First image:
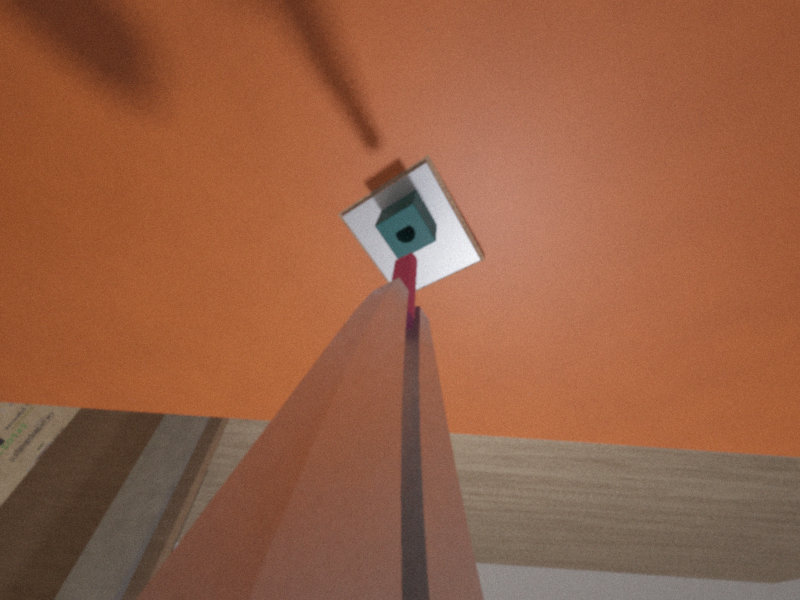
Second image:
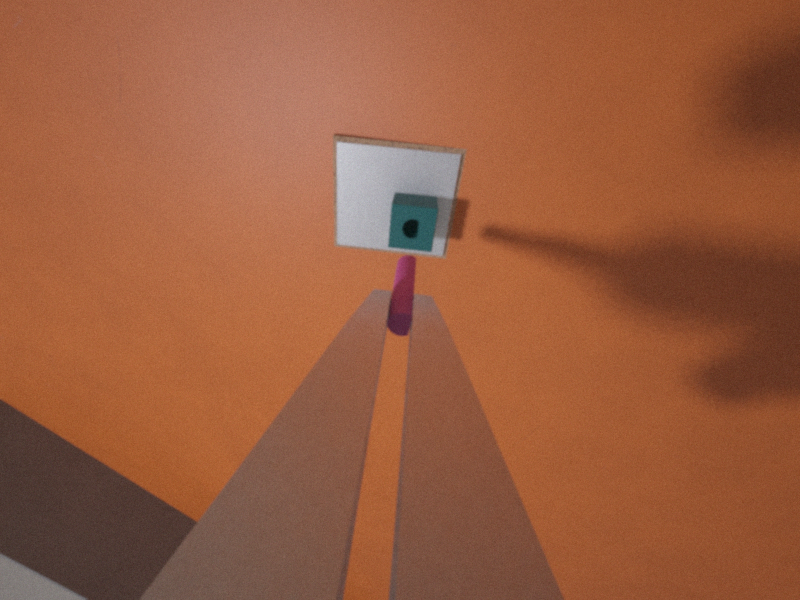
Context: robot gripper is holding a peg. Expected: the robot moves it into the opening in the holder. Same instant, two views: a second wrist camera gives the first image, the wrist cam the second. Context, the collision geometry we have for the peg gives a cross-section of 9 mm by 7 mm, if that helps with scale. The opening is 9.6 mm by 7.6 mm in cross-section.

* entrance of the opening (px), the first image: (405, 233)
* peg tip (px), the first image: (406, 261)
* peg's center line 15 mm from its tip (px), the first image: (403, 280)
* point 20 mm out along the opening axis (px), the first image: (401, 252)
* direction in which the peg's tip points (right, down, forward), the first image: [0.10, -0.56, 0.82]
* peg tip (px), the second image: (408, 265)
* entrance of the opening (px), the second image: (412, 229)
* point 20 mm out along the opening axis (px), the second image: (410, 245)
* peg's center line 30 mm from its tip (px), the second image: (403, 308)
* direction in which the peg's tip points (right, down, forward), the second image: [0.10, -0.56, 0.82]
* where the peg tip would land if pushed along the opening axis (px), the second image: (410, 236)
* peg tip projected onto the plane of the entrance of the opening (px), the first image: (412, 230)
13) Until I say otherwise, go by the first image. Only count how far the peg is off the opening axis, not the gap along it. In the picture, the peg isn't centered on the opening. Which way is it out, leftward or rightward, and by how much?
Rightward, 3 mm
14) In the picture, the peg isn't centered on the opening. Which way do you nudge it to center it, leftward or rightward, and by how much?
Leftward, 3 mm
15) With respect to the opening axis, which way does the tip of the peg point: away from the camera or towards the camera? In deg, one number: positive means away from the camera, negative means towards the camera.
+1.1
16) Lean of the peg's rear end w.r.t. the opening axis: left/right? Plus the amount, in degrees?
right, 1.8°
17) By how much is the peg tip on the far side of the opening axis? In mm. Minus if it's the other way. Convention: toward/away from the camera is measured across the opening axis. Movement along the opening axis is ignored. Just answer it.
-2
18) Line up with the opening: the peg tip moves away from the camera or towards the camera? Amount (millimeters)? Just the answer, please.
away, 2 mm
